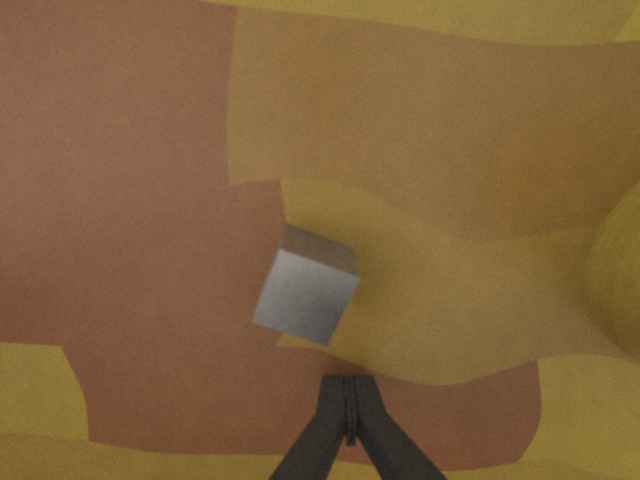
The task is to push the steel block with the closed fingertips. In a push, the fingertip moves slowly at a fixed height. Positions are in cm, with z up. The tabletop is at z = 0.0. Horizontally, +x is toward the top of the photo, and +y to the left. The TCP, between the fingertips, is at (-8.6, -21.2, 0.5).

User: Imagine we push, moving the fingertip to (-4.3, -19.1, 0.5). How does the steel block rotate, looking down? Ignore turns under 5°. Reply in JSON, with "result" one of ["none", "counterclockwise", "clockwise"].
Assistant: {"result": "clockwise"}
